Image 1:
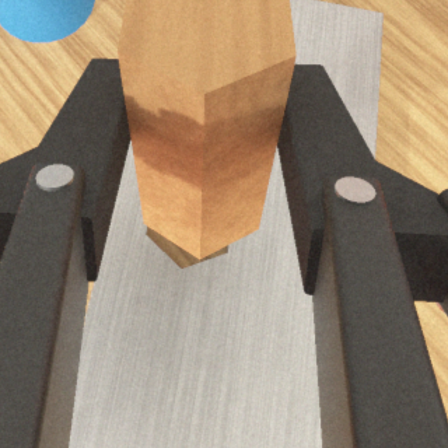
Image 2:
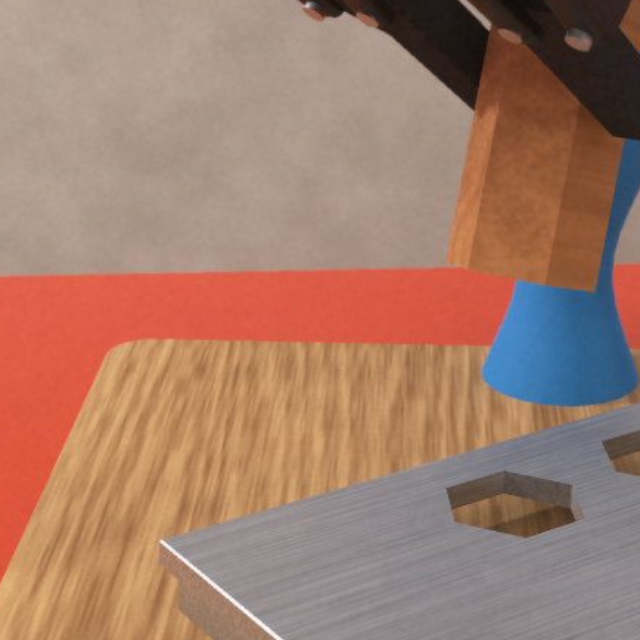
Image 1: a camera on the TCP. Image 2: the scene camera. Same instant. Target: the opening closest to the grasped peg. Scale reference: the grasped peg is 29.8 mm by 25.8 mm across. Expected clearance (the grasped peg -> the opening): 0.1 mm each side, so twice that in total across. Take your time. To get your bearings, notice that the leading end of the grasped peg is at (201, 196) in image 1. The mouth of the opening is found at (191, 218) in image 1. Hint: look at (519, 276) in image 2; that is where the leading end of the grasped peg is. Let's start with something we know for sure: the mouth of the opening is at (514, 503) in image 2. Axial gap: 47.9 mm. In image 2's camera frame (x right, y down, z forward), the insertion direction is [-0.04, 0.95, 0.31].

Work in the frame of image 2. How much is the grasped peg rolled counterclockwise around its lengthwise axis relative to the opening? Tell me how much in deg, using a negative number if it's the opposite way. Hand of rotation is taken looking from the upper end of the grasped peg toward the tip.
8

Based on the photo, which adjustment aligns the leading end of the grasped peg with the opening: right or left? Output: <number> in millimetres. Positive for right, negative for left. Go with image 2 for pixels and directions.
1.1

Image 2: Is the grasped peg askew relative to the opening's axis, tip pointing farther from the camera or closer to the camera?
Closer

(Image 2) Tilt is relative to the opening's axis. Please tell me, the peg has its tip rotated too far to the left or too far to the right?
Too far to the left.

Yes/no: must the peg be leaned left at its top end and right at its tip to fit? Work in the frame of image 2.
yes
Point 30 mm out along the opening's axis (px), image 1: (198, 204)
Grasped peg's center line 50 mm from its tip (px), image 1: (205, 52)
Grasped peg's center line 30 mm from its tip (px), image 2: (549, 123)
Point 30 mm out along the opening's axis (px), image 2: (521, 363)
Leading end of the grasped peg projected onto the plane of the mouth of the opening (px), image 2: (509, 503)
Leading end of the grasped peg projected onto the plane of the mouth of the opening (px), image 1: (188, 221)
